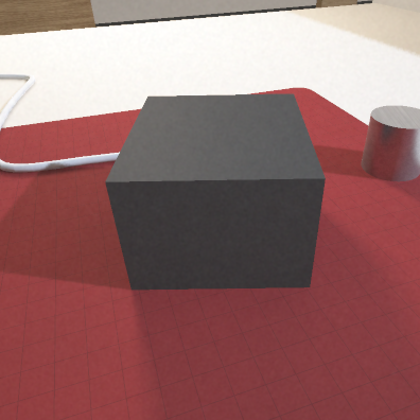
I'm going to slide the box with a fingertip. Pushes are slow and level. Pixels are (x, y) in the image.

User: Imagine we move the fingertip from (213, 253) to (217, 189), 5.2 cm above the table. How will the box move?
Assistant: It slides along with almost no turn.
